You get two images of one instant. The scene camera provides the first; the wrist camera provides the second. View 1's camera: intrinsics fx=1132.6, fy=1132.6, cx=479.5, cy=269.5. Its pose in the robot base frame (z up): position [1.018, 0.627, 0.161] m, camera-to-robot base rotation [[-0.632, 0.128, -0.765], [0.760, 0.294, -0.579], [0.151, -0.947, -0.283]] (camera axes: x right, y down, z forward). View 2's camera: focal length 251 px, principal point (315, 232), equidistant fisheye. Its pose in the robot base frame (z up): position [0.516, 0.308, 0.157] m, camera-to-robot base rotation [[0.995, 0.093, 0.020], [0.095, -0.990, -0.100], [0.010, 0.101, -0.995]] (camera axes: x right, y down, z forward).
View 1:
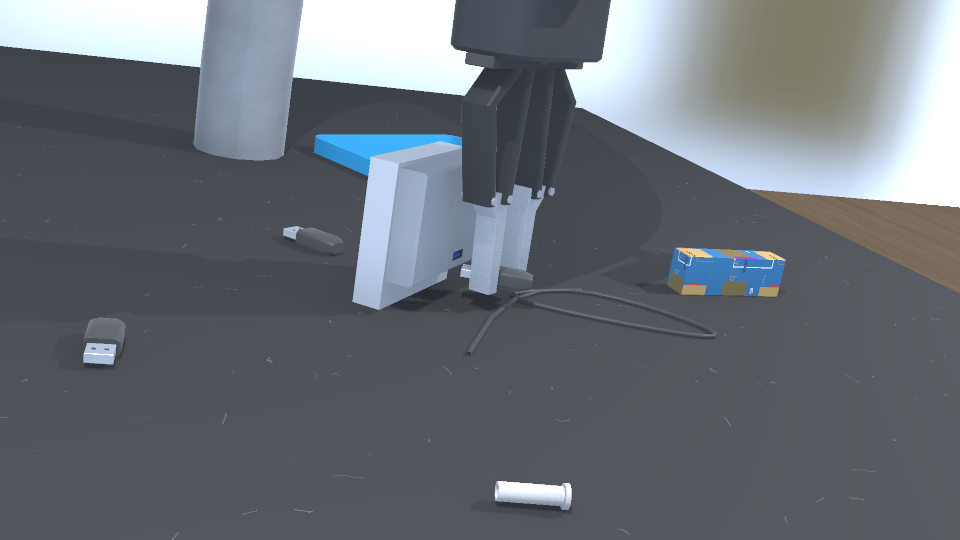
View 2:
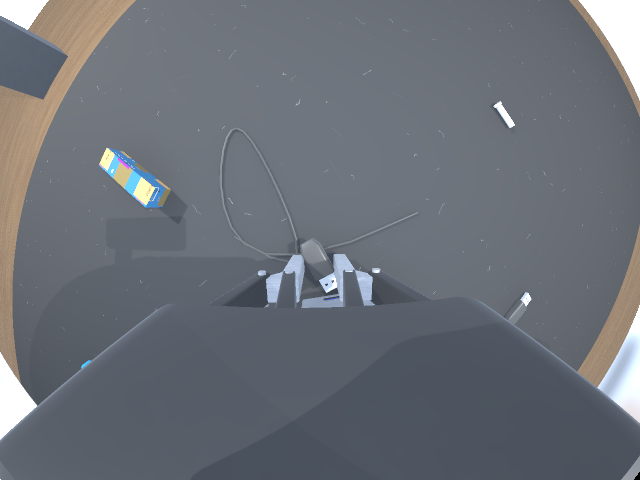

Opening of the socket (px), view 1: (457, 254)
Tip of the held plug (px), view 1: (461, 270)
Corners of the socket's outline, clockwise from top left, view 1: (453, 252), (463, 248), (461, 256), (452, 261)
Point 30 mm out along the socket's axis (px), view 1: (505, 268)
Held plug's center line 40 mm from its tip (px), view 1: (531, 282)
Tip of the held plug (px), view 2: (333, 288)
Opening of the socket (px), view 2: (332, 298)
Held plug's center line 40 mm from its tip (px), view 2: (306, 242)
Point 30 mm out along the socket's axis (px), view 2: (325, 258)
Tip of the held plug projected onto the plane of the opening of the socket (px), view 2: (334, 294)
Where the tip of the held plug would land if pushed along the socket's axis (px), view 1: (454, 268)

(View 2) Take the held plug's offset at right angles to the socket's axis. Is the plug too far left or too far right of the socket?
right

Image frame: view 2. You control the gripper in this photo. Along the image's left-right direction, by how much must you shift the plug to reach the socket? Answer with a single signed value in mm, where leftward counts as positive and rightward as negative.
+1.9 mm

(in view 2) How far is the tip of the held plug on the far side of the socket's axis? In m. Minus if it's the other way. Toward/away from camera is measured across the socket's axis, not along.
0.0075

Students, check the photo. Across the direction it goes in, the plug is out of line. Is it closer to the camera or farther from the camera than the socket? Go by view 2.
Farther

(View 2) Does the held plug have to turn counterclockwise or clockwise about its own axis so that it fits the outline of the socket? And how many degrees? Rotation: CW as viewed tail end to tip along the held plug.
Counterclockwise, 1 deg

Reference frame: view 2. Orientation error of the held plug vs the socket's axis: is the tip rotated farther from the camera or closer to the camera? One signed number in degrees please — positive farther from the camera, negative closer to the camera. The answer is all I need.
0

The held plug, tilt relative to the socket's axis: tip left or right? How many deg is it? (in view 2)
Right, 20 deg

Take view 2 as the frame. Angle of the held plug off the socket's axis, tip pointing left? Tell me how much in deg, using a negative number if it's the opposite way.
-20
